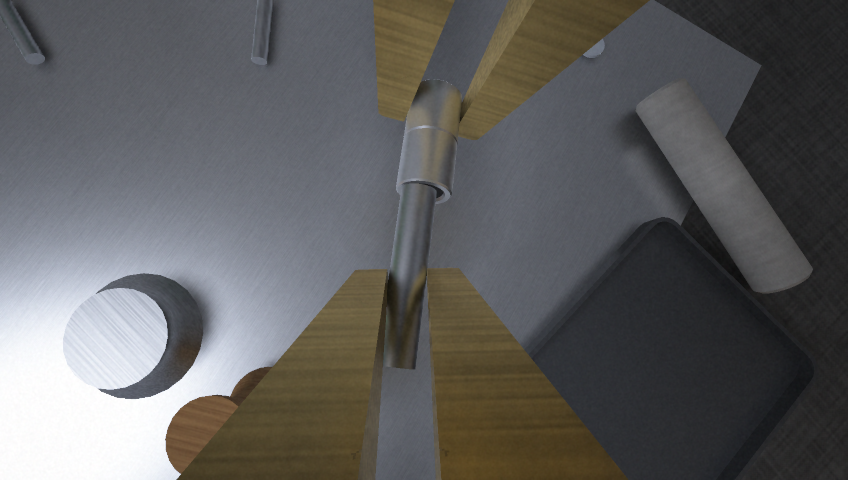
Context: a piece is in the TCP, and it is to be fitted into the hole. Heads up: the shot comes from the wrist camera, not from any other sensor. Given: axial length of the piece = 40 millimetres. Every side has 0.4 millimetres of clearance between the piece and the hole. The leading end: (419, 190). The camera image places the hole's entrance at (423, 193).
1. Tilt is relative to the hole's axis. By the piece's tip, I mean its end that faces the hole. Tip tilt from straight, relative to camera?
4.2° toward the camera.
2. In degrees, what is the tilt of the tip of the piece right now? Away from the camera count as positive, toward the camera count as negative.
-4.2°
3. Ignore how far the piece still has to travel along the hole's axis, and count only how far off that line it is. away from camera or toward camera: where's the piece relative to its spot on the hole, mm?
toward camera, 2 mm
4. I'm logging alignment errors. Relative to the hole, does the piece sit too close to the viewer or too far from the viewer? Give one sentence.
It sits too close to the viewer.
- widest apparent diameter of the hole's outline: 38 px
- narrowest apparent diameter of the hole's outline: 16 px
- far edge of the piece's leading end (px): (418, 196)
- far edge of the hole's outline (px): (422, 200)
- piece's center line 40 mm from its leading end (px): (396, 364)
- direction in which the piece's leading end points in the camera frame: [0.12, -0.95, 0.27]
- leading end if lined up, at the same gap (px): (423, 194)
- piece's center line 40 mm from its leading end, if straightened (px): (395, 364)
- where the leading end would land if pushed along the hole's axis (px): (419, 189)
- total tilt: 4.2°
